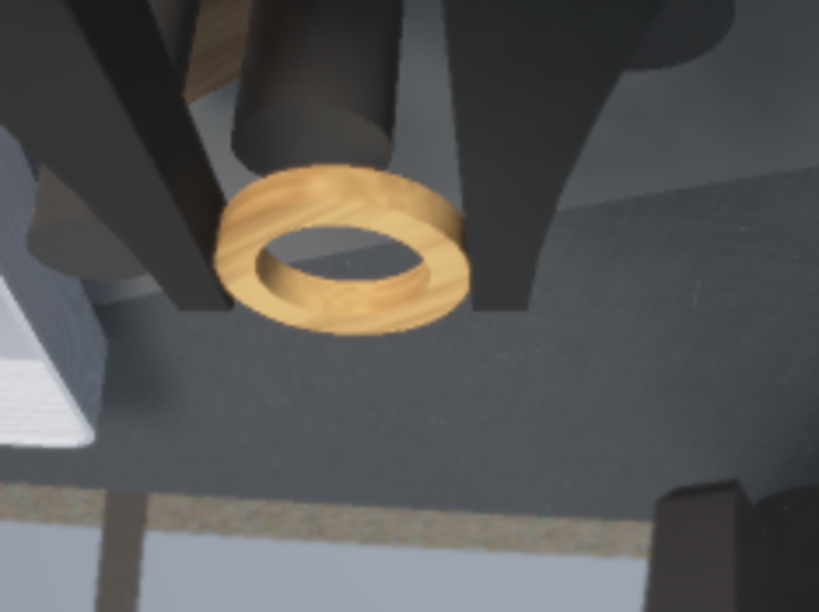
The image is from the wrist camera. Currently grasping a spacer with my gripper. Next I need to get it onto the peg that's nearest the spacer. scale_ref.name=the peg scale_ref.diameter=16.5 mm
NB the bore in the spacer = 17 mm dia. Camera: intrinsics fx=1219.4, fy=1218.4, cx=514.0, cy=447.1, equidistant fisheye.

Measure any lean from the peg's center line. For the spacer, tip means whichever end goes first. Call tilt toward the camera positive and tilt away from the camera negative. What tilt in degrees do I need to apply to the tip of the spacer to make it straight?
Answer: +5°
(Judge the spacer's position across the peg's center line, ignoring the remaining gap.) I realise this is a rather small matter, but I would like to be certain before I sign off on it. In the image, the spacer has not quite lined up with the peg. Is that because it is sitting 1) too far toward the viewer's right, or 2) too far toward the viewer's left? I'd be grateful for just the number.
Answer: 1
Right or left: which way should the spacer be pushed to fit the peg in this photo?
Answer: It should be pushed to the left.
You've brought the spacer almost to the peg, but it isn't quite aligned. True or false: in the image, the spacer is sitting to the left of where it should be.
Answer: False
